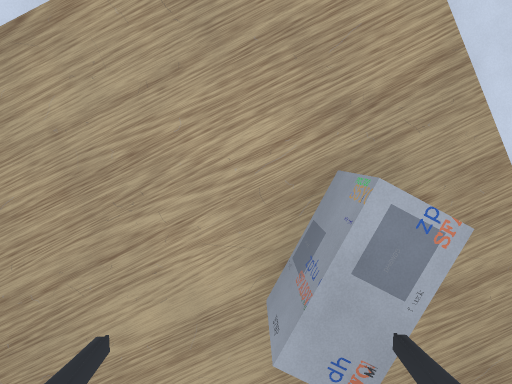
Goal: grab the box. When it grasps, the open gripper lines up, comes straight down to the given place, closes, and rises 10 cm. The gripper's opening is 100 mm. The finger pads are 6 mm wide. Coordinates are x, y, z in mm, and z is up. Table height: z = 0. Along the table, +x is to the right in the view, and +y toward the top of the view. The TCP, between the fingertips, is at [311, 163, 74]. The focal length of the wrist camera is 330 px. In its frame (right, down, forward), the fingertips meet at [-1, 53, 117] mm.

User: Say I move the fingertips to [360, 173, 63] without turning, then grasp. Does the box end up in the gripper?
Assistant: No
